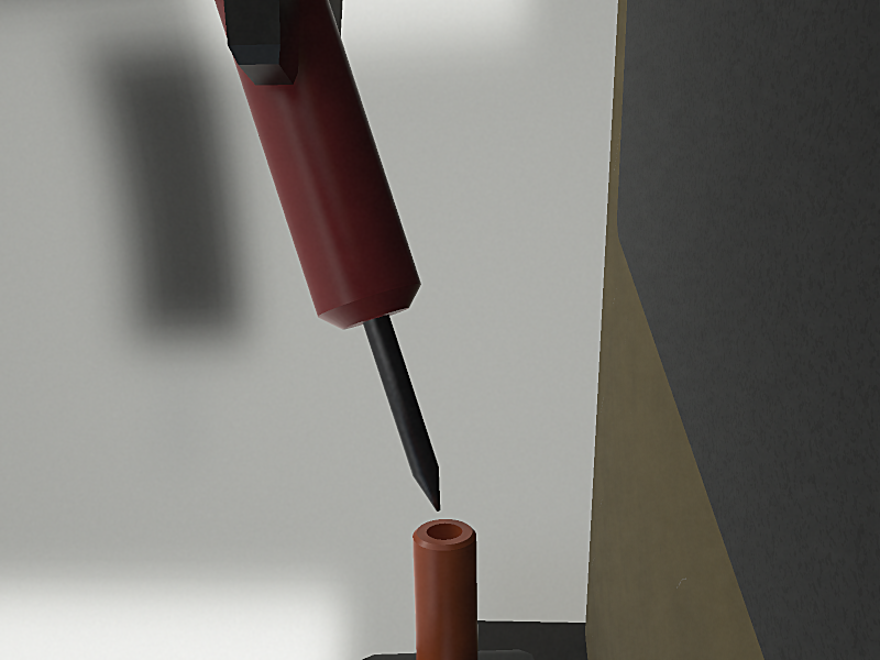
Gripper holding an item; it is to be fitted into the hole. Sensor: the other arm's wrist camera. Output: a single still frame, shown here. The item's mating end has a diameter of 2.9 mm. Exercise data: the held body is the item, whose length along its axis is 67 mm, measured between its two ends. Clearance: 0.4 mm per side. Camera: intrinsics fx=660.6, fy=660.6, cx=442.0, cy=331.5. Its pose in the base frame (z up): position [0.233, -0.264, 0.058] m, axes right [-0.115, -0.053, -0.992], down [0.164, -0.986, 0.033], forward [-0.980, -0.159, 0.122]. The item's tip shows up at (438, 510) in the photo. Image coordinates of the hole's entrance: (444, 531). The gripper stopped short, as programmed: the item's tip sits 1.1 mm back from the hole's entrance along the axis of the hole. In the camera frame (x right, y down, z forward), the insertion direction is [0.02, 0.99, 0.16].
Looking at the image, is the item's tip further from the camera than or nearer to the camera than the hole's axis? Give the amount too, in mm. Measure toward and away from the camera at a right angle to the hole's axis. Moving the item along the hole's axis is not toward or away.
Further, 2.5 mm
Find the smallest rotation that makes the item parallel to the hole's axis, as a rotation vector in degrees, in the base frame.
[-18, 0, -7]
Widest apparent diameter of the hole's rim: 36 px
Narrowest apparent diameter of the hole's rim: 16 px
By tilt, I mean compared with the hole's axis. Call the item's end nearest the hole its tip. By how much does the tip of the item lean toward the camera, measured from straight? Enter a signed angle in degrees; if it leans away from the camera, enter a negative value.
9°
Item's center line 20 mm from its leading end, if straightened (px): (434, 321)
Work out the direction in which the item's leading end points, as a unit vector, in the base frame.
[0.12, -0.95, -0.28]
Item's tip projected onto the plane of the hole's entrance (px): (438, 520)
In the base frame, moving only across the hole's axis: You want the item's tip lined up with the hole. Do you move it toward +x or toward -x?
+x
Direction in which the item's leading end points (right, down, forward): [0.31, 0.95, 0.00]
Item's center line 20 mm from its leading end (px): (379, 329)
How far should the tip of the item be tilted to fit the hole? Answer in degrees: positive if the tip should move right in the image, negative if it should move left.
-17°
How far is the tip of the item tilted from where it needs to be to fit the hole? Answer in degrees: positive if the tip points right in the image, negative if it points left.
+17°
